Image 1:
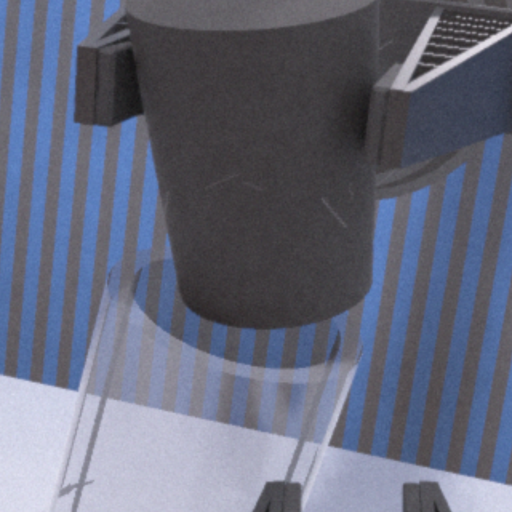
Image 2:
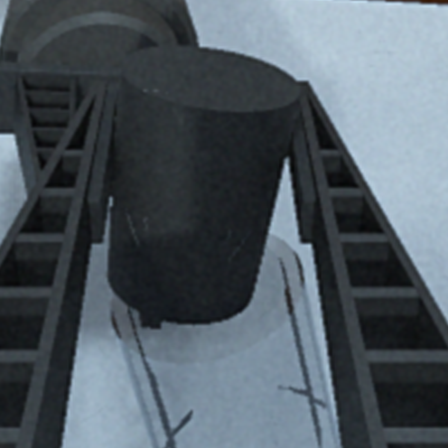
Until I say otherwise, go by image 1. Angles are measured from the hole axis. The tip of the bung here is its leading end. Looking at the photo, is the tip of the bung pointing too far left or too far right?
It's pointing too far right.
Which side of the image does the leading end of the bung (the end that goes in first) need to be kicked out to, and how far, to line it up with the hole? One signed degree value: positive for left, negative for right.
20°
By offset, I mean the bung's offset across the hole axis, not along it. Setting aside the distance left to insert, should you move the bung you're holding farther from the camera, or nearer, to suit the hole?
Nearer
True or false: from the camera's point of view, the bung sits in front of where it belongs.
False
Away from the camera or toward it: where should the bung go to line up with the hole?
Toward it
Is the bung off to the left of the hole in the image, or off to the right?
It's off to the right.
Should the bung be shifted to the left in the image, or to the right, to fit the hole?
It should be shifted to the left.
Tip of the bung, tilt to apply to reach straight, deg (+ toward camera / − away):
5°
